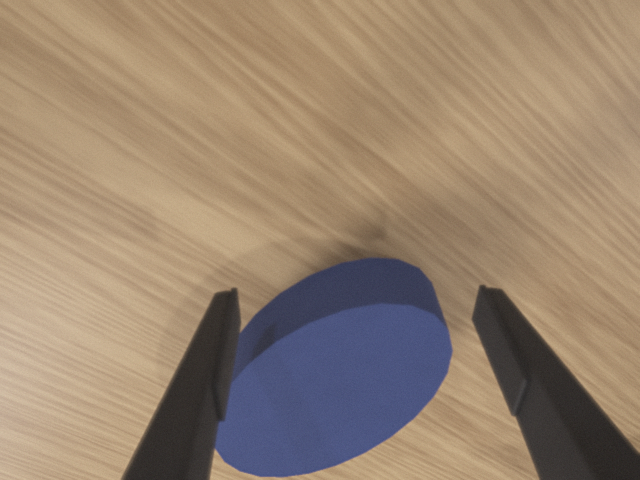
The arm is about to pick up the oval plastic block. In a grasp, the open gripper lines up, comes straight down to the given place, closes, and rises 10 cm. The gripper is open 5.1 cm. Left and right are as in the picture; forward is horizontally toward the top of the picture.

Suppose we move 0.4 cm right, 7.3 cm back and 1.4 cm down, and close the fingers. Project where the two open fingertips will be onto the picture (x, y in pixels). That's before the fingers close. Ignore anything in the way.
(278, 447) and (435, 444)

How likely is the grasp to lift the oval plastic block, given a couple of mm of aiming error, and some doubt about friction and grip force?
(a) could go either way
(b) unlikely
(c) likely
b
